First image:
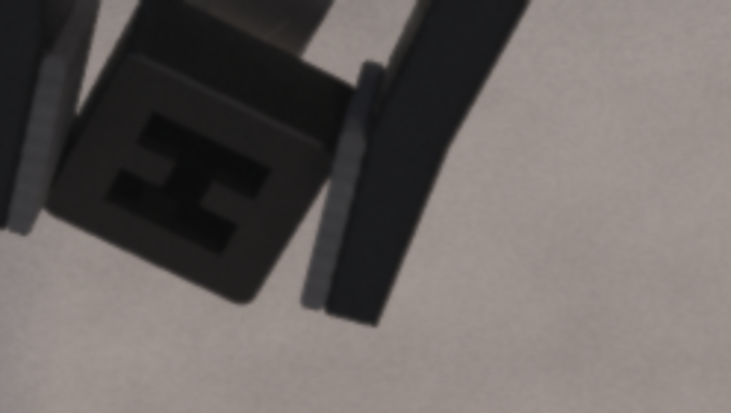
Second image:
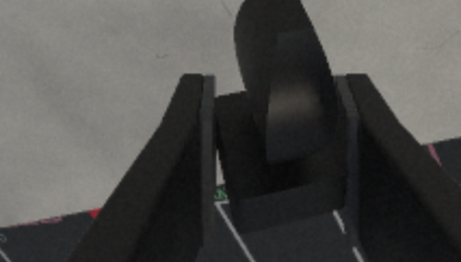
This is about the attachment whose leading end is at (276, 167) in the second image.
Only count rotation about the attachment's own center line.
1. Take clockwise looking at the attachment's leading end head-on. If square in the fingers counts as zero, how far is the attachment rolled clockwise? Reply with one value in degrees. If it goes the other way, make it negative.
14
